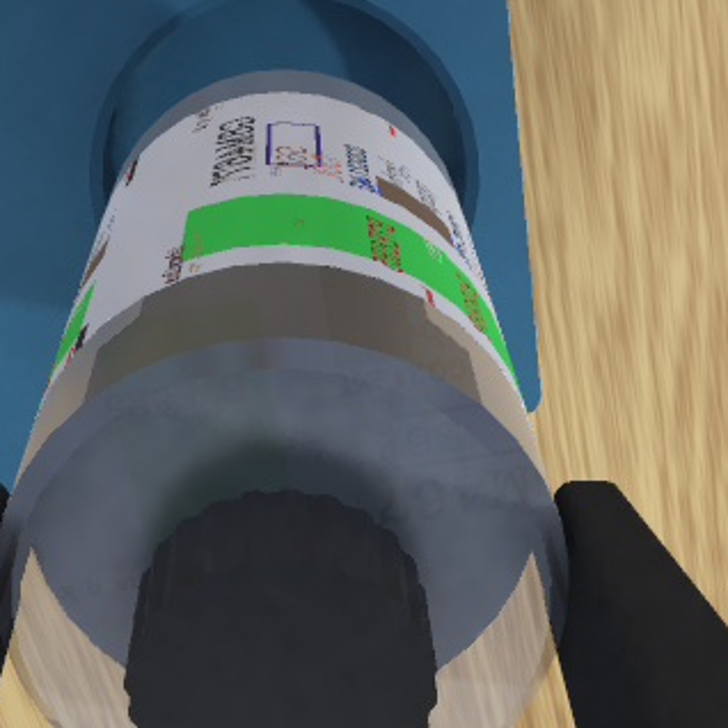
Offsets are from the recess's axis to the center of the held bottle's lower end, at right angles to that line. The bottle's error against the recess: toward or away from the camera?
Away
